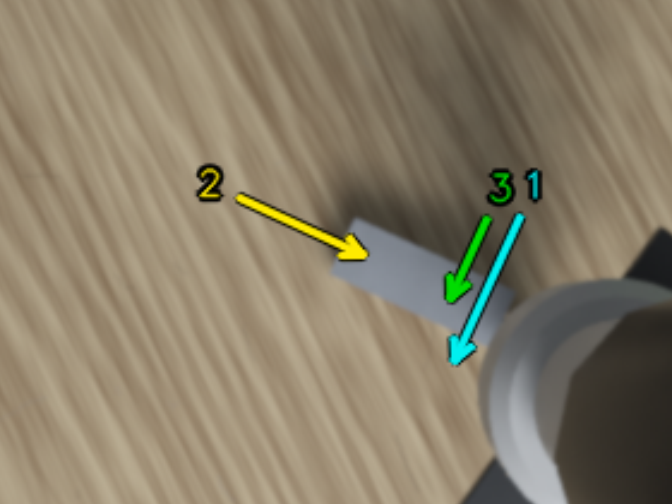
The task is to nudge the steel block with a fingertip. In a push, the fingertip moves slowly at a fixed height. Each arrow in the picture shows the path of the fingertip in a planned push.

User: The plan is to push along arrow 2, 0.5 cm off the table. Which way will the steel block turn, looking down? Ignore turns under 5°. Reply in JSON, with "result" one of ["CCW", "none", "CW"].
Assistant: {"result": "none"}
